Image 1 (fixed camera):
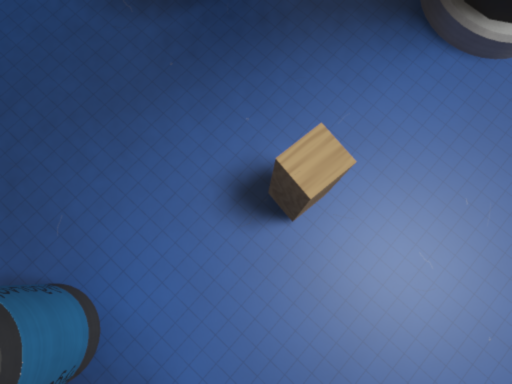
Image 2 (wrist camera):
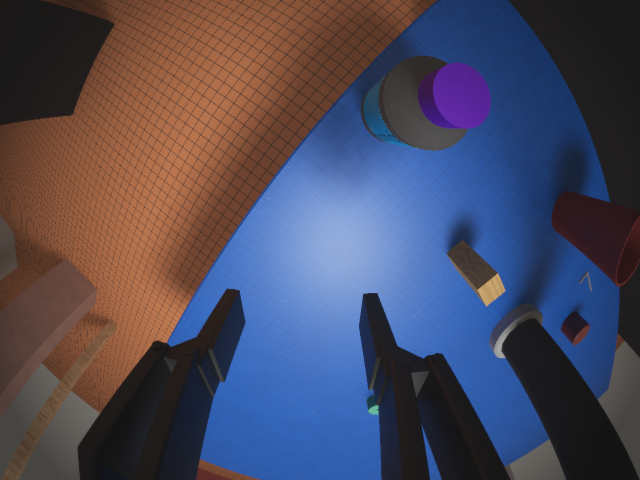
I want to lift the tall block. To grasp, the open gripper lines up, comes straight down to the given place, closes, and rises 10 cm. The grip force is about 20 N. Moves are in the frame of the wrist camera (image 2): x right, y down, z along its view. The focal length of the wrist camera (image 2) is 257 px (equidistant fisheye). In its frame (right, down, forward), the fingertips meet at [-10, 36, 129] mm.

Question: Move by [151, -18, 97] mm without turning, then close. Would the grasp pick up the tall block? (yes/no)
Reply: yes
